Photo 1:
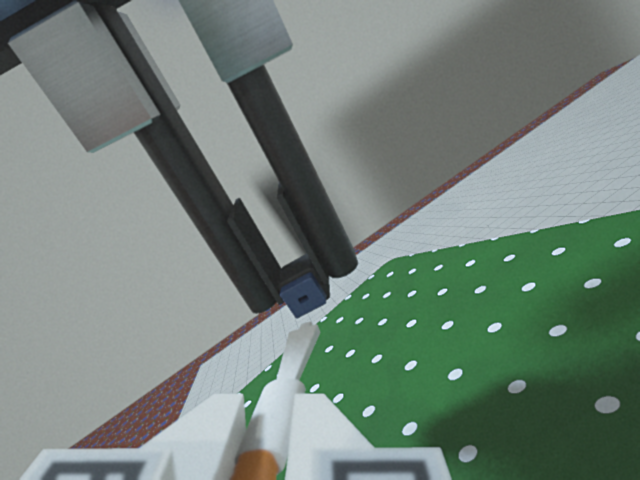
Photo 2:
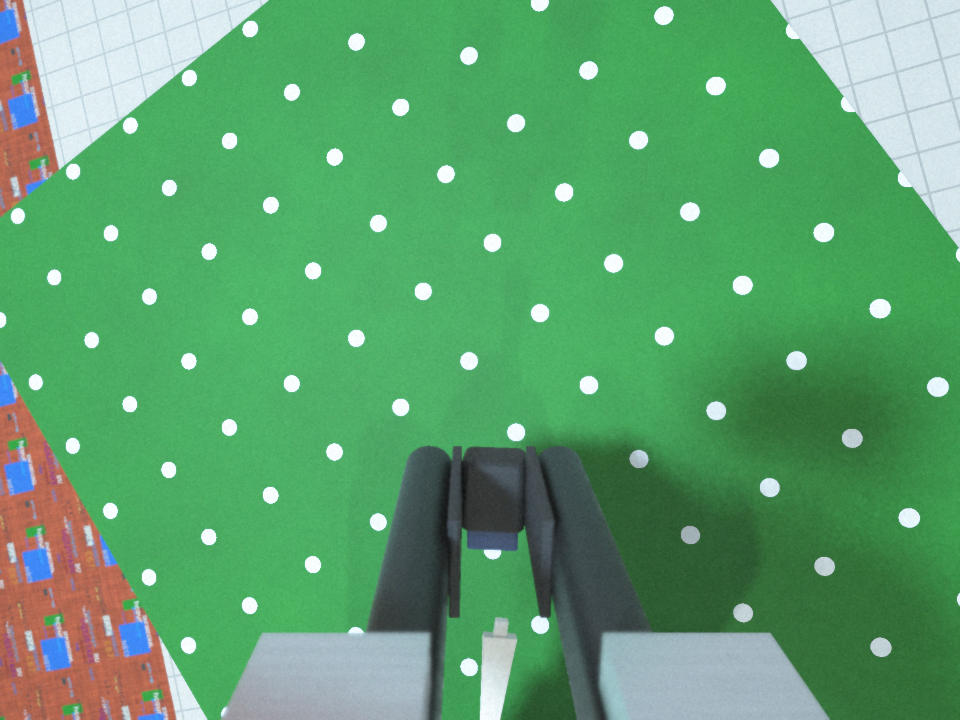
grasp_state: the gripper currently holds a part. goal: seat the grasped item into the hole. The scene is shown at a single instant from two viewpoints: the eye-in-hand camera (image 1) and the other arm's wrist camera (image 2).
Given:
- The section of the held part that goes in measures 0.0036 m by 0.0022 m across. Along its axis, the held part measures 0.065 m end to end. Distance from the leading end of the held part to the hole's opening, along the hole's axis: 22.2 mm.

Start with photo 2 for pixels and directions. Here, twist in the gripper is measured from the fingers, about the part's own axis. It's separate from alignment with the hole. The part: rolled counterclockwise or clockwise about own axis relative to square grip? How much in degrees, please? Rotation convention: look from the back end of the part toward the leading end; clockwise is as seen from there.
Counterclockwise, 20°
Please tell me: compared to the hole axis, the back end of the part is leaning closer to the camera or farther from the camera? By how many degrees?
Closer, 6°
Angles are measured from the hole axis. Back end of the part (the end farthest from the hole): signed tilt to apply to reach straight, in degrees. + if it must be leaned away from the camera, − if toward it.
6°
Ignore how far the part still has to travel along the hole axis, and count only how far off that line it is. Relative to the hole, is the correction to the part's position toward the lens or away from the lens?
Away from the lens
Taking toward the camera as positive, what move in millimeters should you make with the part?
-1.1 mm
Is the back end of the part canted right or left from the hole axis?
Left
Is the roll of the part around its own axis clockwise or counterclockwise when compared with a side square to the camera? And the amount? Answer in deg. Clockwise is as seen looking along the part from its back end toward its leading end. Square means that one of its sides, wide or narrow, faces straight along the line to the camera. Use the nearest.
Unclear from this view: probably between 39° clockwise and 3° clockwise. I'd look again from closer, or from another side.
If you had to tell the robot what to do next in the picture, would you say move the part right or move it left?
I'd say move it left.
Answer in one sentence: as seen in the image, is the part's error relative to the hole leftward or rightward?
Its error is rightward.
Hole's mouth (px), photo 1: (303, 299)
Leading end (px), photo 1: (306, 325)
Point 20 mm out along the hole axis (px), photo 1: (301, 328)
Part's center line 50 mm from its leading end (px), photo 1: (263, 448)
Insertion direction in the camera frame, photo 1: [0.00, -0.32, 0.95]
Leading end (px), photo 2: (501, 619)
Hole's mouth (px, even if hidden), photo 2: (493, 540)
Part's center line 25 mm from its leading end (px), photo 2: (491, 707)
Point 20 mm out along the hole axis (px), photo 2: (491, 609)
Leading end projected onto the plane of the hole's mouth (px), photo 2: (503, 542)
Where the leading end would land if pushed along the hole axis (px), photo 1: (308, 293)
